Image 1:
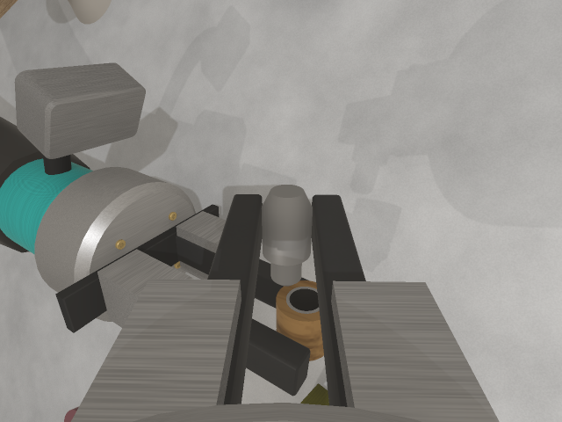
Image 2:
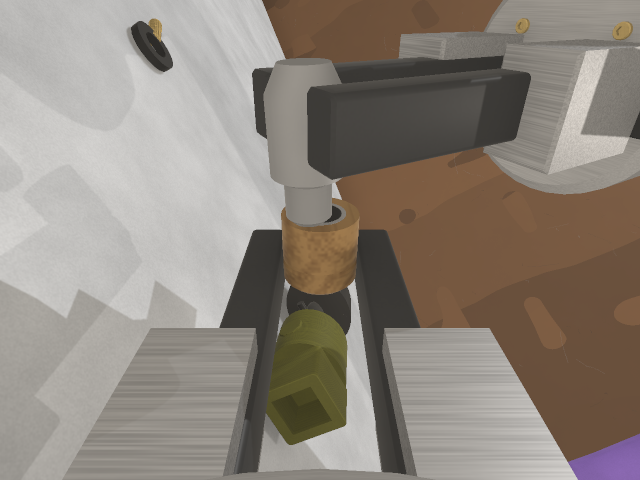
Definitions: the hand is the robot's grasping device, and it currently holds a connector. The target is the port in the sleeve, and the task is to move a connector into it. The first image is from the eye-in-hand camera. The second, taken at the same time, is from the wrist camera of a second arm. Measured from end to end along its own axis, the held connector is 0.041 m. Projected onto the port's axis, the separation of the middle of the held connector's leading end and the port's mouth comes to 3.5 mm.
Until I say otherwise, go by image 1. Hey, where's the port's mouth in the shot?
(305, 299)

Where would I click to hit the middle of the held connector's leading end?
(286, 279)

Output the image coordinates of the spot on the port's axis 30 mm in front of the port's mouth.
(308, 237)

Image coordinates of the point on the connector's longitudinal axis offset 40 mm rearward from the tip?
(287, 193)

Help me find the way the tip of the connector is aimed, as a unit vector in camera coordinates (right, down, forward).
[0.00, 0.90, 0.44]

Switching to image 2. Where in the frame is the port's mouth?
(320, 213)

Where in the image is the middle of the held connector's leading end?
(309, 219)

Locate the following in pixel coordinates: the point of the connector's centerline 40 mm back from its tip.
(303, 66)

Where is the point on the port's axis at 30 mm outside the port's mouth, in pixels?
(320, 114)

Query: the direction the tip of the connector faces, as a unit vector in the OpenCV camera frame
[0.02, 0.86, 0.52]

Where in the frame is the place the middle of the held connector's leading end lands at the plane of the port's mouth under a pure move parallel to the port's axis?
(309, 230)

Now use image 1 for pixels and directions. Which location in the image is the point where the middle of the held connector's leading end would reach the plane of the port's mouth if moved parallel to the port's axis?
(286, 286)

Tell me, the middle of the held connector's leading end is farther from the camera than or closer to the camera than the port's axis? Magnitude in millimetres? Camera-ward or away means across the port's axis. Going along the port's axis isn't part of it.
farther, 8.0 mm

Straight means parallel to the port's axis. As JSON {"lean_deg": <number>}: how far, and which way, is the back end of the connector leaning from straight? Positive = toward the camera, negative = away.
{"lean_deg": -2}
